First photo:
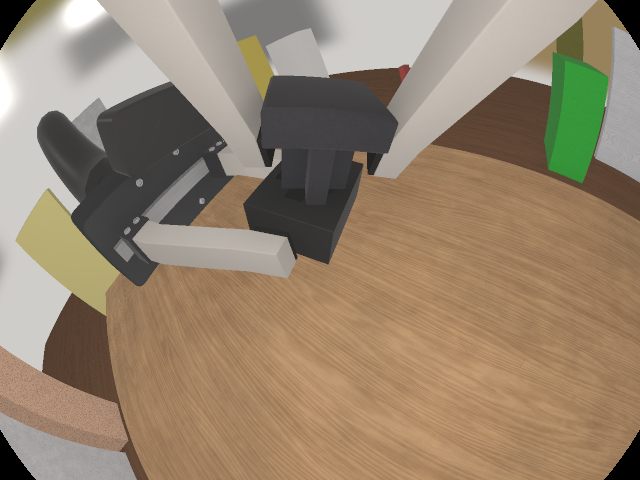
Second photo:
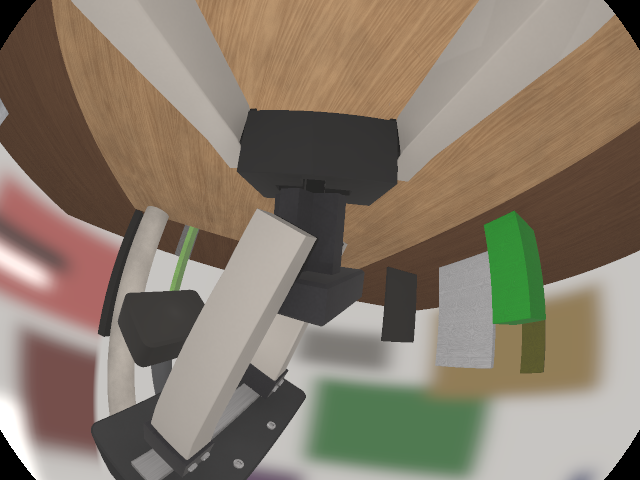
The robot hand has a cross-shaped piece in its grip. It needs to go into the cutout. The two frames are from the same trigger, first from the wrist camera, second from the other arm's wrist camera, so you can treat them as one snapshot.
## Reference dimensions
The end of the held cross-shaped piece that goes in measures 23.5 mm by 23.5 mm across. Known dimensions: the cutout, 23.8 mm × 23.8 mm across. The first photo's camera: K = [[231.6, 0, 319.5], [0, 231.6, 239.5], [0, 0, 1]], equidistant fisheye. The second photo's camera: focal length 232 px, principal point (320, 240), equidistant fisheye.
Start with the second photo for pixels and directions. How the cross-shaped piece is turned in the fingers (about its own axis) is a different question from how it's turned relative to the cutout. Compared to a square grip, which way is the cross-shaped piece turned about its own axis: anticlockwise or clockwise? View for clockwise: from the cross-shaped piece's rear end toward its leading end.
Anticlockwise
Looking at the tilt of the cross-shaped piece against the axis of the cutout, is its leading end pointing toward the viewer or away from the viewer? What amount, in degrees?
4 deg toward
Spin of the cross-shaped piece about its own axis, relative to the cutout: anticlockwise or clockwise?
Anticlockwise
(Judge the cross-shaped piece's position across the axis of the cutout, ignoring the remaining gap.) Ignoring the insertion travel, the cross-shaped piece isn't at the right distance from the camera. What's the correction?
Bring it closer to the camera.
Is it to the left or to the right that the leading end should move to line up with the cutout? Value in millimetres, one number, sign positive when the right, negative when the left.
1.2
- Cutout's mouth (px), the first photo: (305, 180)
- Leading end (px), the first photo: (313, 182)
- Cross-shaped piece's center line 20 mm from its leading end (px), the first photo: (318, 136)
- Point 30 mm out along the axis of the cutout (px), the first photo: (307, 106)
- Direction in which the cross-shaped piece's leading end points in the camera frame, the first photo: [-0.11, 0.58, 0.80]
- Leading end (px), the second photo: (309, 195)
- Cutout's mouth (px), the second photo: (313, 190)
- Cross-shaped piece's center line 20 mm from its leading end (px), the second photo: (304, 255)
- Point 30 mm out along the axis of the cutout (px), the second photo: (306, 284)
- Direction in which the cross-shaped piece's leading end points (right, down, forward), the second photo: [0.08, -1.00, -0.04]
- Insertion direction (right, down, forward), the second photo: [0.08, -1.00, 0.03]
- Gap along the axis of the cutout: 0.9 mm
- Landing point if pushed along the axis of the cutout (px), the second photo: (310, 192)
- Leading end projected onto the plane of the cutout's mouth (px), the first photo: (312, 184)
